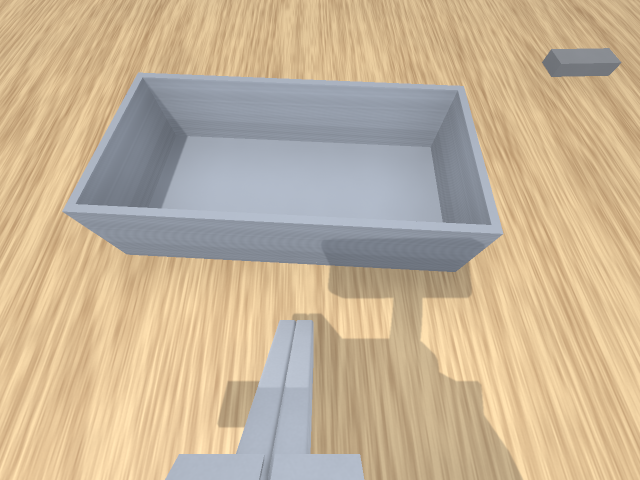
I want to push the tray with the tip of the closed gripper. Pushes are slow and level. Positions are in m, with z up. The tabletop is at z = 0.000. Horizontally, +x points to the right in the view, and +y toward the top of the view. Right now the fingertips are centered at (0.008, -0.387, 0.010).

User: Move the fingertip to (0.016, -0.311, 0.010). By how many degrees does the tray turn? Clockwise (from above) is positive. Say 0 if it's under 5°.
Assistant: -10

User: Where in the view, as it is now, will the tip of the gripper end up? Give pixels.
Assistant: (314, 205)

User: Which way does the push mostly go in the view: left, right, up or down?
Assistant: up

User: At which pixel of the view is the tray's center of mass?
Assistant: (295, 178)
